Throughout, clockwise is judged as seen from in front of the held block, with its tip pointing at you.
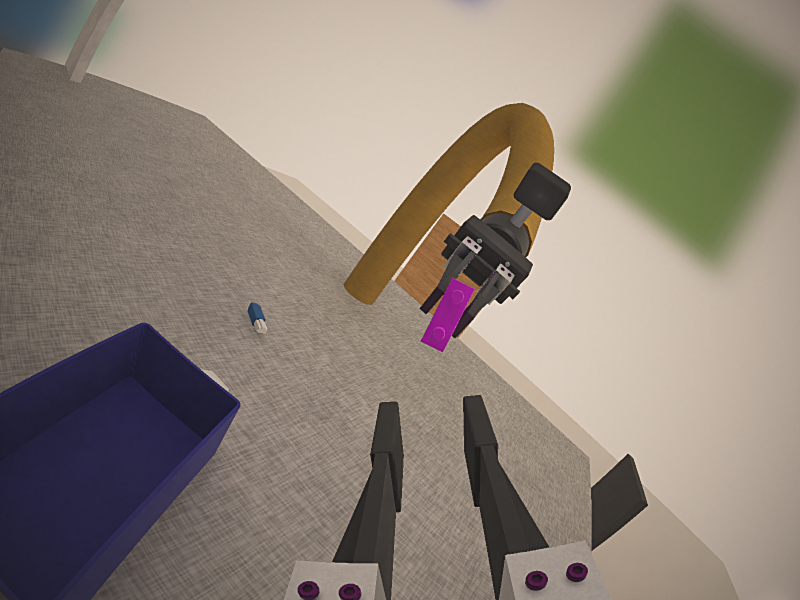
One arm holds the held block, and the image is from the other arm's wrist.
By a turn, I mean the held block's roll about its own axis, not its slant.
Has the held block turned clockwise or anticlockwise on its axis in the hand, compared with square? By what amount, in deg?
13° anticlockwise
